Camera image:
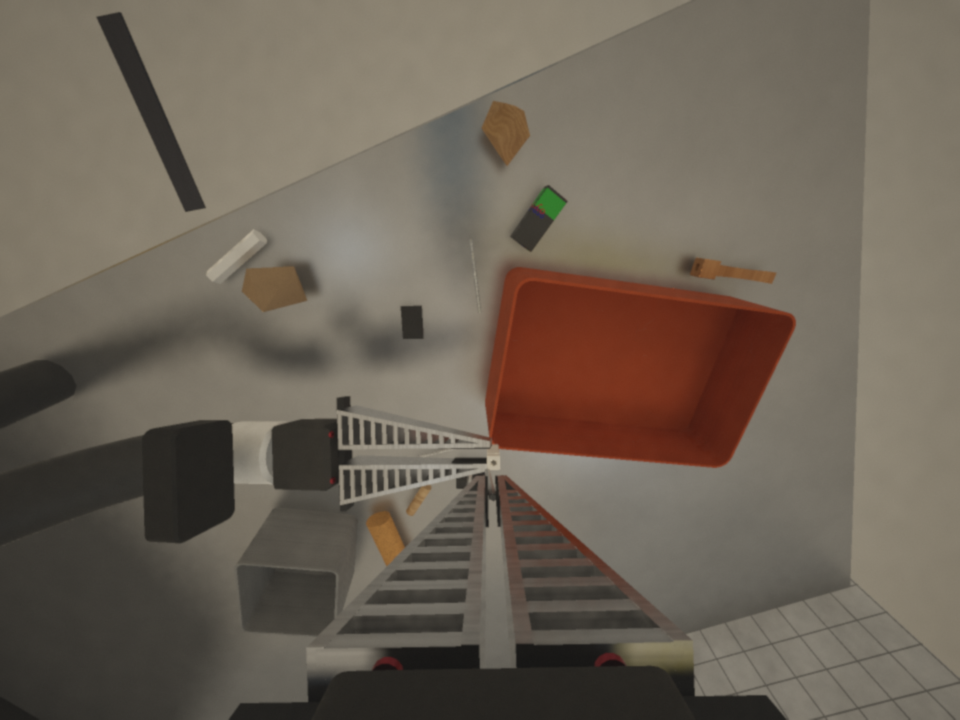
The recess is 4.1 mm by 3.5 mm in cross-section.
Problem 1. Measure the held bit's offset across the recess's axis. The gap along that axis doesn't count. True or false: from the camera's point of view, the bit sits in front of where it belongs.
False
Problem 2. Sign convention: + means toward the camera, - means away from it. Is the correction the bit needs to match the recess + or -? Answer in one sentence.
The correction is +.
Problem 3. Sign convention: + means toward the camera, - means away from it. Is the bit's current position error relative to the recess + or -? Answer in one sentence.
The error is -.
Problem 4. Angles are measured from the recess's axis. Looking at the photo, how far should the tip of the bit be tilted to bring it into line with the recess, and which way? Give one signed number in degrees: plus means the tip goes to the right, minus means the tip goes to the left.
2°
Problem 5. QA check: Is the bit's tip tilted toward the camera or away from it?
The tip is tilted 9° away from the camera.
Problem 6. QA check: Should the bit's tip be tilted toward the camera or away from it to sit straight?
The tip should be tilted 9° toward the camera.
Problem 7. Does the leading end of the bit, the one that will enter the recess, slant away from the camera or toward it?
away
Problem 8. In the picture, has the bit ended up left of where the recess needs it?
Yes
